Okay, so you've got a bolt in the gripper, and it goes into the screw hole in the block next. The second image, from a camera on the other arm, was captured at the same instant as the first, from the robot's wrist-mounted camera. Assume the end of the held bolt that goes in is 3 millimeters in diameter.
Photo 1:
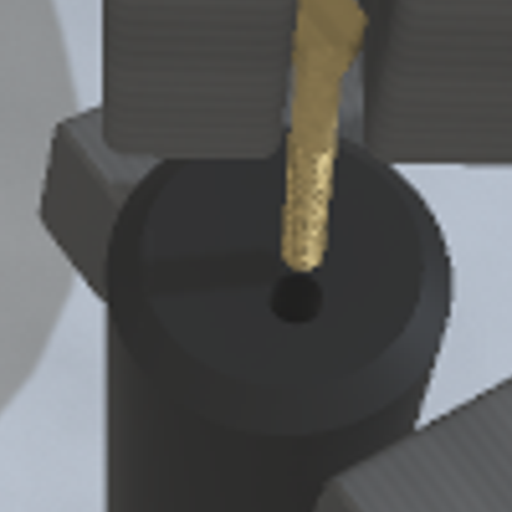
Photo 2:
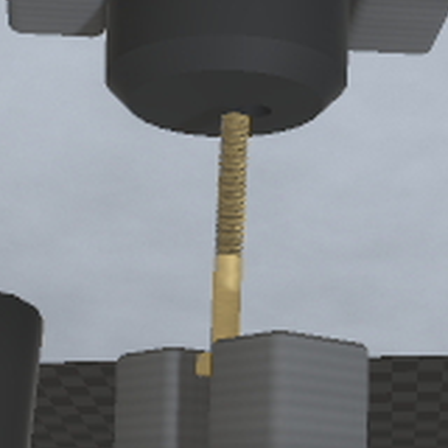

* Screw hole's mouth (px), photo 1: [295, 298]
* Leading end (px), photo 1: [302, 252]
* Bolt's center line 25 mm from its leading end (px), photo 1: [321, 38]
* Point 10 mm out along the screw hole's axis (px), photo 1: [308, 224]
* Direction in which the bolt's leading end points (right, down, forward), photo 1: [-0.03, 0.29, 0.96]
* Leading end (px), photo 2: [235, 117]
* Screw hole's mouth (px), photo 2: [253, 111]
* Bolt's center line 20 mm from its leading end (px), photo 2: [225, 308]
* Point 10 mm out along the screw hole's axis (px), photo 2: [251, 203]
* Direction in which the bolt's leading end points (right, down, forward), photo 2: [0.05, -0.99, 0.10]
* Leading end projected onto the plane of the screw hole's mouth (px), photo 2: [235, 103]
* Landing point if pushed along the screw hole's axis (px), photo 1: [300, 263]
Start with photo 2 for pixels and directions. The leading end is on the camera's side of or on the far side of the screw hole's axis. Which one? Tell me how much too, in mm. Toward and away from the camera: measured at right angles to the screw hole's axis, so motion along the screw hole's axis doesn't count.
Camera's side, 2.2 mm
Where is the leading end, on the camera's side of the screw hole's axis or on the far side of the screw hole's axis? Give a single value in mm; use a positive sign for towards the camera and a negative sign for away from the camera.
2.2
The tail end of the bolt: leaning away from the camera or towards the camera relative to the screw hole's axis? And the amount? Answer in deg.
Away, 2°
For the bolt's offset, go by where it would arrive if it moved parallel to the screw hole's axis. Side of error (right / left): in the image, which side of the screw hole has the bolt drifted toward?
Left
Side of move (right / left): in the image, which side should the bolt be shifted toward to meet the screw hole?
Right
